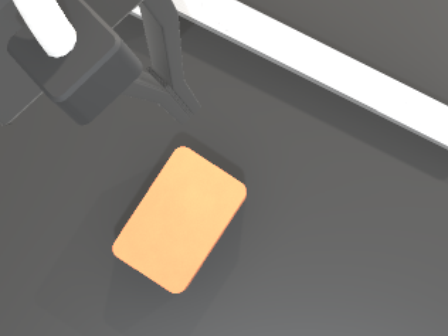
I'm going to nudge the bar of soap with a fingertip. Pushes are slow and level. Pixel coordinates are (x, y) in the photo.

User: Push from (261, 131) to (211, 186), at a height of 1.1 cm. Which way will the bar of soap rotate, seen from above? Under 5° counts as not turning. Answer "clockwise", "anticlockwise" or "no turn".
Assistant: no turn
